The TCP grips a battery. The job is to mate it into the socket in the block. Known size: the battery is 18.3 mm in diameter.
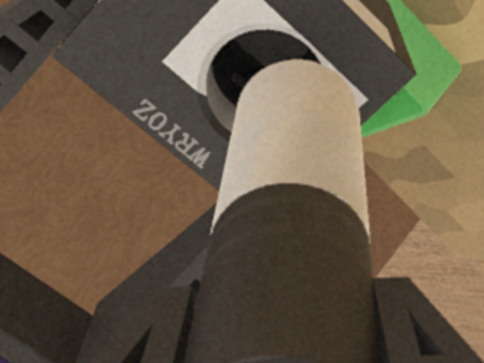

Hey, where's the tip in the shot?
[298, 116]
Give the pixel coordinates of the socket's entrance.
[266, 90]
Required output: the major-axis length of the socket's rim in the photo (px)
122 px
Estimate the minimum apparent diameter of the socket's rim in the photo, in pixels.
114 px
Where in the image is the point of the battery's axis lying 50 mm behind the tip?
[285, 328]
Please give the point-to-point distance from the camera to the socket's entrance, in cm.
13.7 cm
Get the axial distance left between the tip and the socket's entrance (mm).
10 mm
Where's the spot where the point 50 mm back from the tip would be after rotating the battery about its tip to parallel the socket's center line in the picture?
[304, 314]
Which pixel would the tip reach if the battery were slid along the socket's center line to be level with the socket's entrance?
[297, 93]
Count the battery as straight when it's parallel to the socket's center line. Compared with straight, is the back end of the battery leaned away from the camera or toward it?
Away from the camera
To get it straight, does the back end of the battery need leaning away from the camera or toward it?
Toward the camera
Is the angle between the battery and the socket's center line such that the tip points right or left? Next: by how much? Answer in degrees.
Right, 2.2 deg
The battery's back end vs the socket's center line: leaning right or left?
Left
